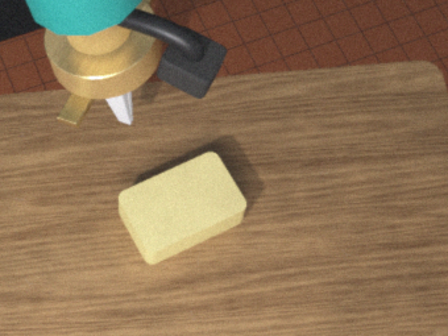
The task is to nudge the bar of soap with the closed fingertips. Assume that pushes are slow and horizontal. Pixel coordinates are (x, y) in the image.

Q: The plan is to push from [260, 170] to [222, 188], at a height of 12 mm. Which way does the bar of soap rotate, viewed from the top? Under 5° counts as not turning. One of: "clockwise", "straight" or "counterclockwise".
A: straight
